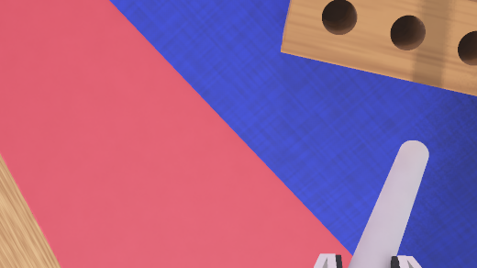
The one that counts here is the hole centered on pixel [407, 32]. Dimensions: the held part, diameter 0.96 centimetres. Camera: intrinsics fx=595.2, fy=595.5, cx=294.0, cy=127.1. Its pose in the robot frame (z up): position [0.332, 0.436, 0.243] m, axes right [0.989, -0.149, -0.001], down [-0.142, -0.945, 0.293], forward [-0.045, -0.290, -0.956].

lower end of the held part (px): (413, 153)
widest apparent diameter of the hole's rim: 36 px
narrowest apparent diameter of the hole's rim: 34 px
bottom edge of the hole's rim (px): (406, 50)
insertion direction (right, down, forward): [0.00, -0.29, 0.96]
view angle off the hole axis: 13 degrees
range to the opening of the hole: 19.8 cm
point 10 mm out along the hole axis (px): (413, 37)
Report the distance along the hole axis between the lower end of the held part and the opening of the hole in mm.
Hard to tell when looking along the axis: probably 6 to 27 mm. A side view would settle it.
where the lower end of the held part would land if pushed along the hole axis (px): (407, 142)
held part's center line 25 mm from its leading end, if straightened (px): (430, 183)
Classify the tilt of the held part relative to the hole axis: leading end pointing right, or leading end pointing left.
right
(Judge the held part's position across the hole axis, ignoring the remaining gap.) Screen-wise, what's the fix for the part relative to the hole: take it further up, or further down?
Take it further up on the screen.
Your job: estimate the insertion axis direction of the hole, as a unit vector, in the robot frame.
[0.00, 0.00, -1.00]
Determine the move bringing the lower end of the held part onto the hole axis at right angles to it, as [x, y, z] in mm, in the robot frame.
[3.7, 37.0, 0.0]
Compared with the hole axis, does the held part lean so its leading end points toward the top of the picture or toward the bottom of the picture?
up
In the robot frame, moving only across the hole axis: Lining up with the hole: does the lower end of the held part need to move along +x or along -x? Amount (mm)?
3.7 mm +x
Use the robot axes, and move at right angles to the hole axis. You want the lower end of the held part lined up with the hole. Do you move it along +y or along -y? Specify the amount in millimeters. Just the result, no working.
37.0 mm +y
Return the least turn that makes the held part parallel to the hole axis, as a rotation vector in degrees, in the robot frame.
[-4, 21, 0]
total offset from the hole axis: 37.2 mm
